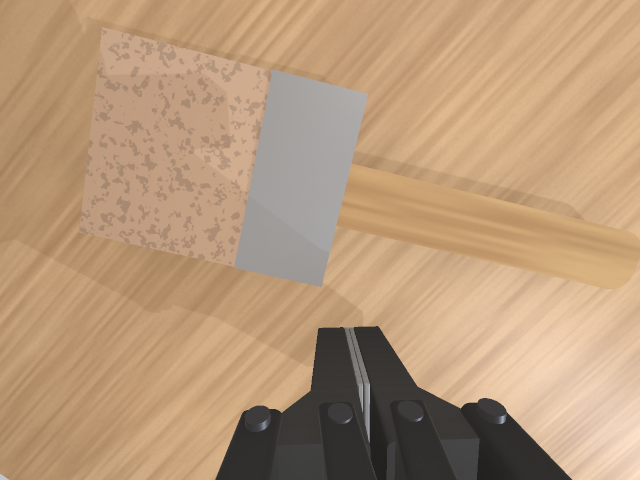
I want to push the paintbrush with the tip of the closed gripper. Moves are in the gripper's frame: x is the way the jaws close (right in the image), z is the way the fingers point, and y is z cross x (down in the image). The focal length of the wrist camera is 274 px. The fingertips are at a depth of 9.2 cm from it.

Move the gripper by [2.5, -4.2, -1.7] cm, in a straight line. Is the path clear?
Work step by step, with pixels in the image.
Path of the gripper's tip: [348, 355] to [455, 238]
Height above the table: 0.5 cm to 2.2 cm
Nothing is in the way.
Answer: Yes.

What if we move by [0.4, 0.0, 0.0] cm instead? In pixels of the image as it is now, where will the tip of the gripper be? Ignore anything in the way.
[360, 355]

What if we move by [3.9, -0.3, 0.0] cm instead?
[463, 342]
